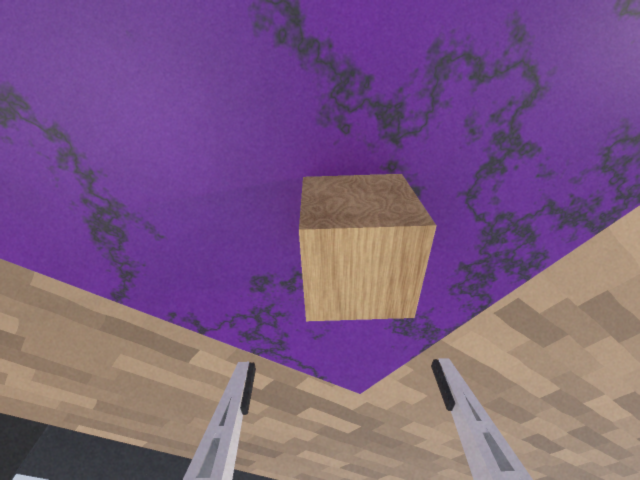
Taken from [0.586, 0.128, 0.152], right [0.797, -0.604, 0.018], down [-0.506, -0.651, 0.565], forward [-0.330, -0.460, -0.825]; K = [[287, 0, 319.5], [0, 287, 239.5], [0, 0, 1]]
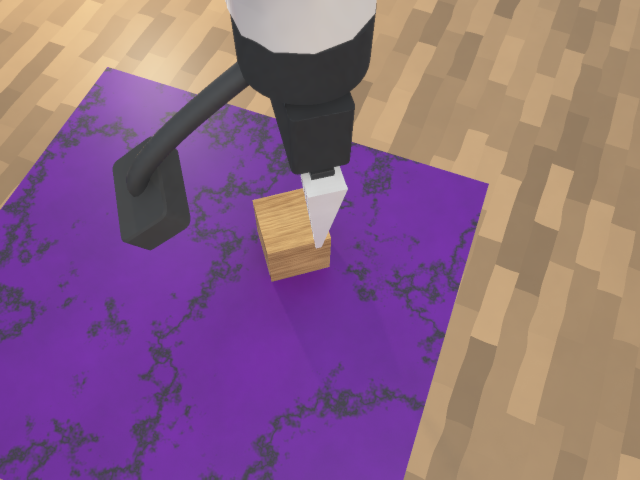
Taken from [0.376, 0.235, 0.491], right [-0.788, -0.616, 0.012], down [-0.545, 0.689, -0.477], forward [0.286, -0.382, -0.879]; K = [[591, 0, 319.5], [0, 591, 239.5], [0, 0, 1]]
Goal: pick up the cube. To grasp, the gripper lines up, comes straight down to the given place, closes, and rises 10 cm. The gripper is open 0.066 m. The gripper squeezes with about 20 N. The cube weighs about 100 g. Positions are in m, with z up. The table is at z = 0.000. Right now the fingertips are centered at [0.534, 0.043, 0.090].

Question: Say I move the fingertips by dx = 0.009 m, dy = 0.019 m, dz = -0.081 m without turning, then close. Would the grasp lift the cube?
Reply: No

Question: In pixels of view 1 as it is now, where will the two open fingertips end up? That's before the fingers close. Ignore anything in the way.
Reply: [266, 211] and [382, 209]

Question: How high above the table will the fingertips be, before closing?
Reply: 0.008 m

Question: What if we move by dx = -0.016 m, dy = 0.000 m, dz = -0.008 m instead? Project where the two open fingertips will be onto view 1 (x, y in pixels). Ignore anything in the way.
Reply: [231, 360] and [390, 357]

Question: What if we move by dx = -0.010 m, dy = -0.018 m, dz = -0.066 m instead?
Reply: [282, 284] and [391, 282]

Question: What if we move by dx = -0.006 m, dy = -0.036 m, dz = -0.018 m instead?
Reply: [304, 368] and [439, 366]
